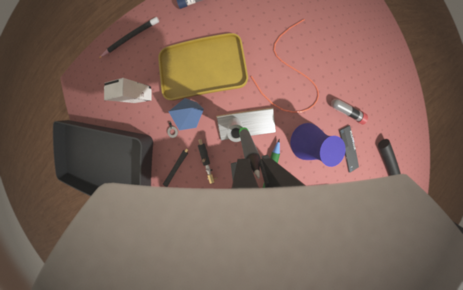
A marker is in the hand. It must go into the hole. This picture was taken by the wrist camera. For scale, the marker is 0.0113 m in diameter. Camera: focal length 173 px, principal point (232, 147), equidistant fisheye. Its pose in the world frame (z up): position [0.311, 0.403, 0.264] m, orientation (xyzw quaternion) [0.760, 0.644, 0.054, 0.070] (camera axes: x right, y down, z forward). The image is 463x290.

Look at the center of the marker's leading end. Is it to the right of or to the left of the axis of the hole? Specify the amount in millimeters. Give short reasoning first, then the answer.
Leading end at (243, 131), hole at (236, 133)
Gap along the axis ≈ 2.1 mm
Pushed straight in, it lands at (243, 131)
Its miss has a component of 7.6 px to the right
Scale that way ≈ 0.85 px/mm
Offset = 7.6 / 0.85 = 8.9 mm
Final answer: Right, 8.9 mm

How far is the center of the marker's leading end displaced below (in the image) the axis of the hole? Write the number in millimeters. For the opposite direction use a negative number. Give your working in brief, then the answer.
Leading end at (243, 131), hole at (236, 133)
Gap along the axis ≈ 2.1 mm
Pushed straight in, it lands at (243, 131)
Its miss has a component of 2.0 px toward the top of the picture
Scale that way ≈ 0.83 px/mm
Offset = 2.0 / 0.83 = 2.4 mm
Final answer: -2.4

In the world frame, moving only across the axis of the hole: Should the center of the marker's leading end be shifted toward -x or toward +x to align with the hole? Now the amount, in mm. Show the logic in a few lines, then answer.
Move to the right ≈ -8.9 mm, along [0.16, 0.99, -0.02]
Move toward the bottom of the picture ≈ 2.4 mm, along [0.98, -0.16, -0.15]
x: -8.9 × 0.16 + 2.4 × 0.98 = 0.9 mm
Final answer: +x, 0.9 mm

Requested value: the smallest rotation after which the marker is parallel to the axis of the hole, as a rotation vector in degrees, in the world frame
[0, 0, 0]

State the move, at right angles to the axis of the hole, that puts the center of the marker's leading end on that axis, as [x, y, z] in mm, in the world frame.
[0.9, -9.2, -0.1]

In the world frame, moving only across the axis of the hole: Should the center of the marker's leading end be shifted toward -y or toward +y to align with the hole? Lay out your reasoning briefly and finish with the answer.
Move to the right ≈ -8.9 mm, along [0.16, 0.99, -0.02]
Move toward the bottom of the picture ≈ 2.4 mm, along [0.98, -0.16, -0.15]
y: -8.9 × 0.99 + 2.4 × -0.16 = -9.2 mm
Final answer: -y

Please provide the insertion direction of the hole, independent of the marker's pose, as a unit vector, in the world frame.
[-0.15, 0.00, -0.99]
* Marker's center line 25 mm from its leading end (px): (245, 137)
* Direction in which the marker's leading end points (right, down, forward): [-0.02, -0.32, 0.95]
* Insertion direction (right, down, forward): [-0.01, -0.32, 0.95]
